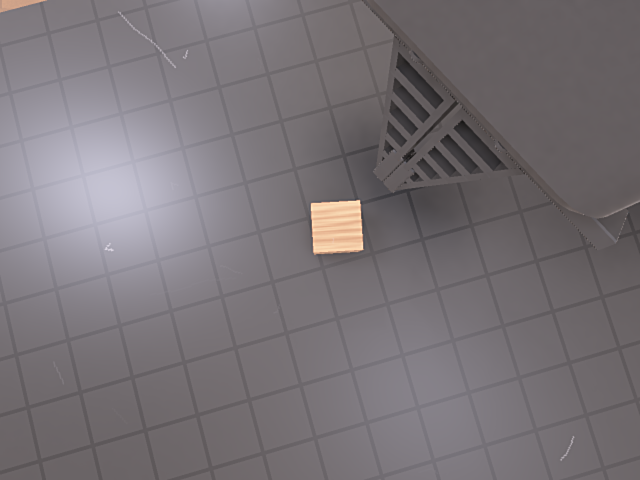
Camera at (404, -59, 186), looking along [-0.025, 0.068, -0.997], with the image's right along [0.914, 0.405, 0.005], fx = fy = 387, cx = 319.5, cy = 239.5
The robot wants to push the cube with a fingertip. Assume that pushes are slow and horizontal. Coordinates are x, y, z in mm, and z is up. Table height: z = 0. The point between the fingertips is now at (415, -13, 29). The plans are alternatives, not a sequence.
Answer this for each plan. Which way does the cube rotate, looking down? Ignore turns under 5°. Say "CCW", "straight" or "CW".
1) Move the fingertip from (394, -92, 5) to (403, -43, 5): CW
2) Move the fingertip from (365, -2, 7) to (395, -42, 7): CCW
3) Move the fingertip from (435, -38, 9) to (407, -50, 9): CW
